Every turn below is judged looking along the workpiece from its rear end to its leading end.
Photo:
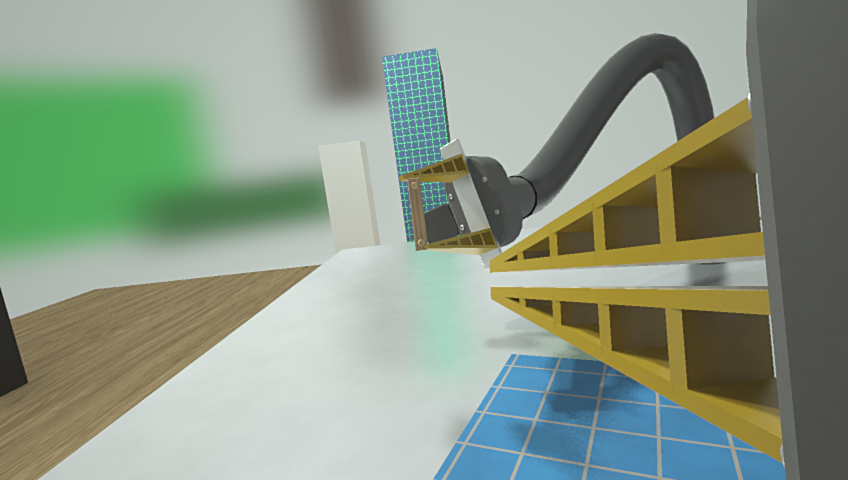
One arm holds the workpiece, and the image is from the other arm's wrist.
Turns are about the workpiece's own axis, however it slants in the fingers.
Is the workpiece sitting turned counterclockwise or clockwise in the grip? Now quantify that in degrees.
13° counterclockwise
